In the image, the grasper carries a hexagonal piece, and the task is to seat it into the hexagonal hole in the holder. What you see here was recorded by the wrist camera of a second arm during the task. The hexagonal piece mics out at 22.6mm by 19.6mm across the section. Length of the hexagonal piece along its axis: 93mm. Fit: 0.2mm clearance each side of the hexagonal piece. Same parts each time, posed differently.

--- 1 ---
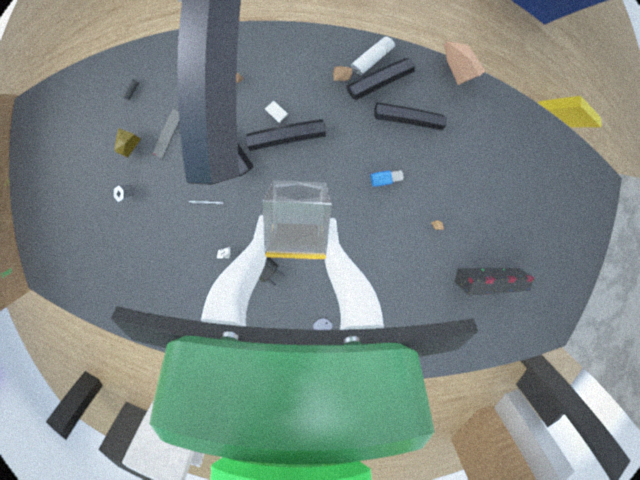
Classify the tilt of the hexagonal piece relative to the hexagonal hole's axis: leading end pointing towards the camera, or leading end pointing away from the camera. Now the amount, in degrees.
away, 3.5 degrees

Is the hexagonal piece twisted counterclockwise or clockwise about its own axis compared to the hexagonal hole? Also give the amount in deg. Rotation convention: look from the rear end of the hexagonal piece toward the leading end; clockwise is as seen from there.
counterclockwise, 17.5 degrees

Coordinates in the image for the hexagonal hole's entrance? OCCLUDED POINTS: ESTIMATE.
(298, 190)

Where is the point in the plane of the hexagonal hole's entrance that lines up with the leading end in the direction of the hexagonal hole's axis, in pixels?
(215, 198)

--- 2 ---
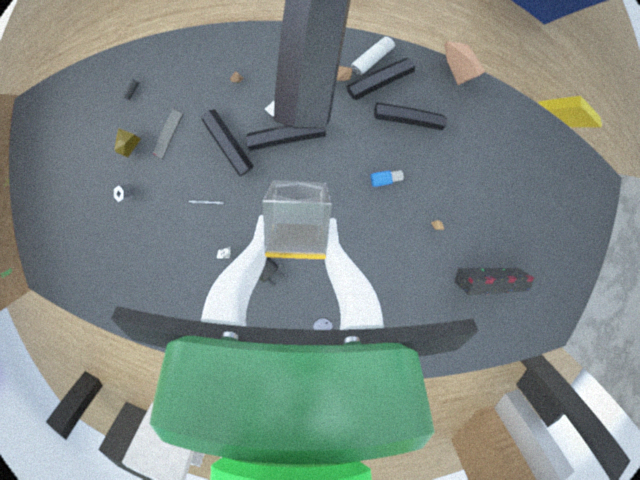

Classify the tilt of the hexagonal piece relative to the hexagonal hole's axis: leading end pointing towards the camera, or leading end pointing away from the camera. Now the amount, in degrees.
away, 14.5 degrees

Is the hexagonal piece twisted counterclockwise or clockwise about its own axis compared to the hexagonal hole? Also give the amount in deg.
clockwise, 11.0 degrees

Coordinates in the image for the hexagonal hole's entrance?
(298, 190)

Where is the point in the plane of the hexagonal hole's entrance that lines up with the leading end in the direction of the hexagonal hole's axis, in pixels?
(298, 193)

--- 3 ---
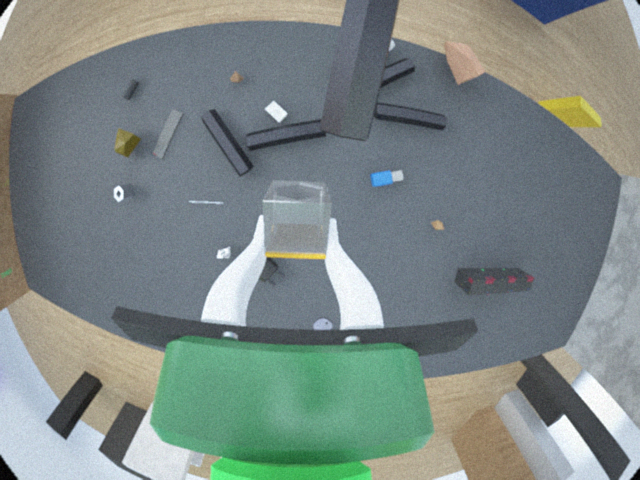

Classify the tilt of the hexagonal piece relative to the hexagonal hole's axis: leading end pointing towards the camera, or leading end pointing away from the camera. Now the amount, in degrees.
away, 4.5 degrees

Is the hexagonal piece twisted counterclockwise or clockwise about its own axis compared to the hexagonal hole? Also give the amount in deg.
clockwise, 18.2 degrees

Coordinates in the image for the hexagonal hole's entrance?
(298, 190)

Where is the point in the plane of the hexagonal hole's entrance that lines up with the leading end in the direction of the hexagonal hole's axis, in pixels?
(339, 188)

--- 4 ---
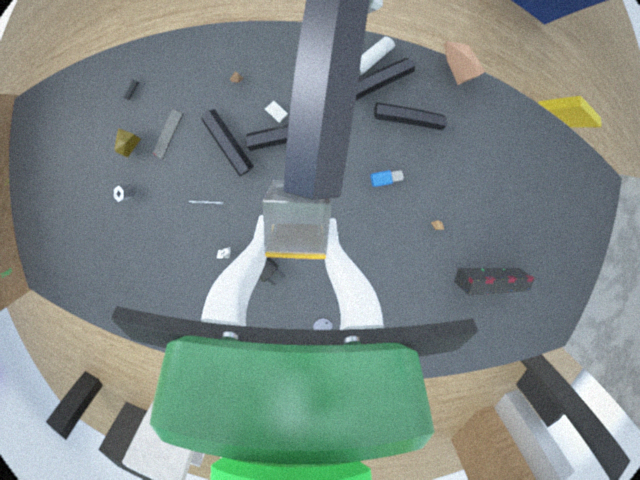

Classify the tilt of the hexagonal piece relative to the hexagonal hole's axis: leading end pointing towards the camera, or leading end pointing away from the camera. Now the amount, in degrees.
away, 0.2 degrees

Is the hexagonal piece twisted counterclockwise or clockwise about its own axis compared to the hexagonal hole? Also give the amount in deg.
counterclockwise, 0.4 degrees

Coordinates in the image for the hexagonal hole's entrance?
(298, 190)

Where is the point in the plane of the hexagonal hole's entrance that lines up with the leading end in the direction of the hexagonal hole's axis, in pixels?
(310, 203)
